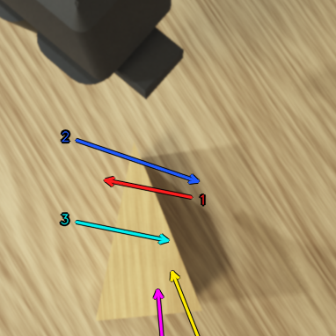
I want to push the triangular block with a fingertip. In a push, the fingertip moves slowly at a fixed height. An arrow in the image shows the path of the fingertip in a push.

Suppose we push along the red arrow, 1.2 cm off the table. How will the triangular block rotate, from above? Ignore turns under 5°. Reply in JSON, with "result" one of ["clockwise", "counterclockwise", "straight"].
{"result": "counterclockwise"}
